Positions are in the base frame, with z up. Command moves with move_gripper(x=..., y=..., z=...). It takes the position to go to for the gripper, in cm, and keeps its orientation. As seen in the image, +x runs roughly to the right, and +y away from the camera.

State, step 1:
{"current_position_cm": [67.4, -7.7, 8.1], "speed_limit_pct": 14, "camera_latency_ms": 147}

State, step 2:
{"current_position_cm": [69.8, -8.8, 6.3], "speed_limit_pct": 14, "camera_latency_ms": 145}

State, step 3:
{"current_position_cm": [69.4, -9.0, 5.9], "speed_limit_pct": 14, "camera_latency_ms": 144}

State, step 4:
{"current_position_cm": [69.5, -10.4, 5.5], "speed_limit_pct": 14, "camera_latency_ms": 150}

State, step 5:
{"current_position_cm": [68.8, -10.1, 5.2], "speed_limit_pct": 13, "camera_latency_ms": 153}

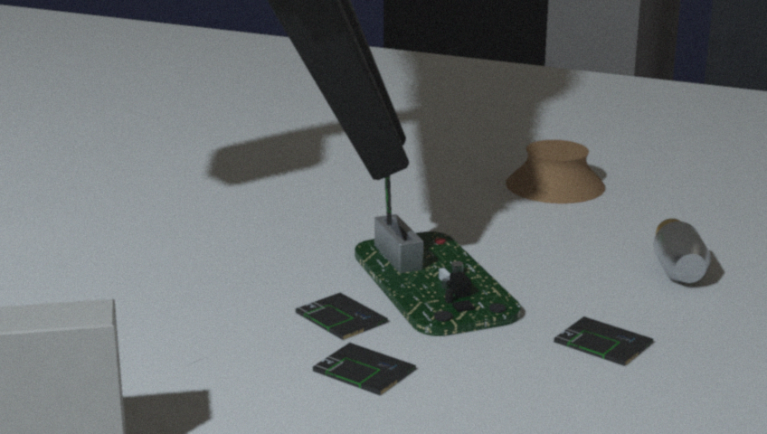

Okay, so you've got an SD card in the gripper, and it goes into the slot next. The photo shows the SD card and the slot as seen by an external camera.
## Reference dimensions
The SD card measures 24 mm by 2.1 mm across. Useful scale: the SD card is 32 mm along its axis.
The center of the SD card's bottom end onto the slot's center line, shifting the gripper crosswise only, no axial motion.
move_gripper(x=69.2, y=-9.9, z=5.2)
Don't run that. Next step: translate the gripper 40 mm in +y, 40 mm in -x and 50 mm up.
move_gripper(x=64.8, y=-6.1, z=10.2)
